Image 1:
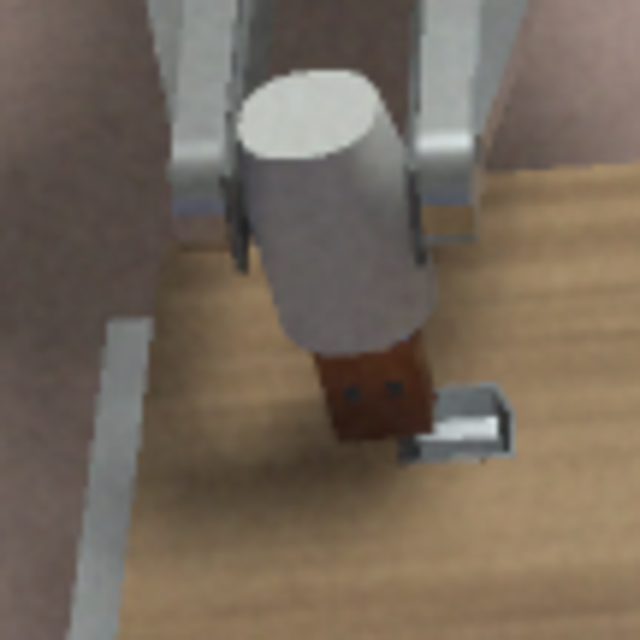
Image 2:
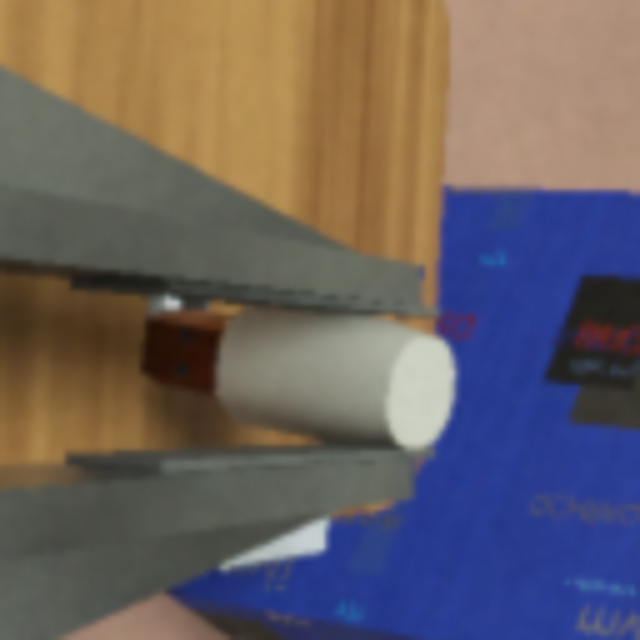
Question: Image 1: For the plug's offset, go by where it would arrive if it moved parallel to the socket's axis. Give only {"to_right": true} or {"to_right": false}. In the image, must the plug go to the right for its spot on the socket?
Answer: {"to_right": true}
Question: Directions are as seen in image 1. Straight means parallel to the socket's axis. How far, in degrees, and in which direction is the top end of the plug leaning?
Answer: 4° to the left
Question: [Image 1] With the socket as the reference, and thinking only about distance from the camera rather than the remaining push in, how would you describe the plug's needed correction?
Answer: Closer to the camera
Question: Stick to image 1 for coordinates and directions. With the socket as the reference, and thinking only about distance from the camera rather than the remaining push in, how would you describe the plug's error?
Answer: Further from the camera than the target
